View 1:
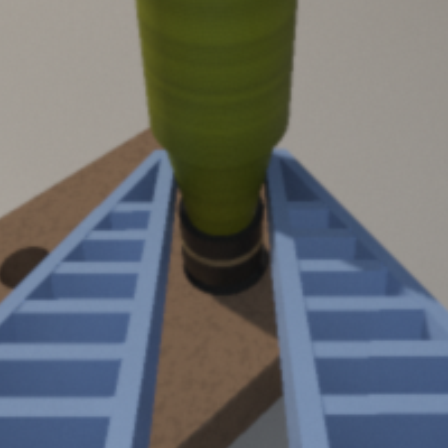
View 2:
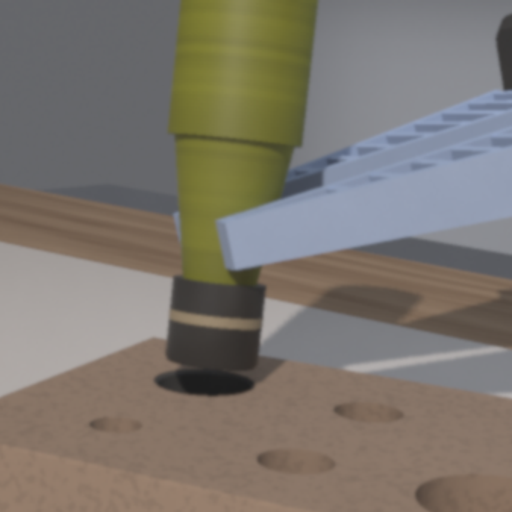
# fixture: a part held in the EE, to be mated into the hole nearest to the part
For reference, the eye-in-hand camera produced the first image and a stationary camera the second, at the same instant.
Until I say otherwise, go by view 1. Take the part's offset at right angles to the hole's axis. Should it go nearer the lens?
No

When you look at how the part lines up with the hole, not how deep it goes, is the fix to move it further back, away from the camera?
Yes

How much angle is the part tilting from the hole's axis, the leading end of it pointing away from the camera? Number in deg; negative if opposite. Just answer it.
6.3

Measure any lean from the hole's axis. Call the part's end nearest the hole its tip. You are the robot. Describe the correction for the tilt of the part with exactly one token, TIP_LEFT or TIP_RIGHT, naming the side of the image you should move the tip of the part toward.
TIP_RIGHT

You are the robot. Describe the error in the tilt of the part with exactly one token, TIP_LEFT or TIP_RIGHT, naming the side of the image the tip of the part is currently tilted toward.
TIP_LEFT
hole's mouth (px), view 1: (225, 260)
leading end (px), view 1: (222, 253)
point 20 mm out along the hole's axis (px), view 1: (212, 181)
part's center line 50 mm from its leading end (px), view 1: (217, 29)
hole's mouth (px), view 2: (204, 382)
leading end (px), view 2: (211, 363)
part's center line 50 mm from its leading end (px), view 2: (245, 36)
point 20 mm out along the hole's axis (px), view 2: (210, 255)
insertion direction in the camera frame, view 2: [-0.05, 0.97, 0.25]
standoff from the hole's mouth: 3.0 mm
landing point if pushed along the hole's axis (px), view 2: (210, 382)
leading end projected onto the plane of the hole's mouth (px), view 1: (223, 264)

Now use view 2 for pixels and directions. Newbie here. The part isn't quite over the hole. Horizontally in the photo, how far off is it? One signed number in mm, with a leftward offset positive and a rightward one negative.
-0.9 mm

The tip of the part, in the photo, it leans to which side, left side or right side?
left

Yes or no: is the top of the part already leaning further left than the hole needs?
no
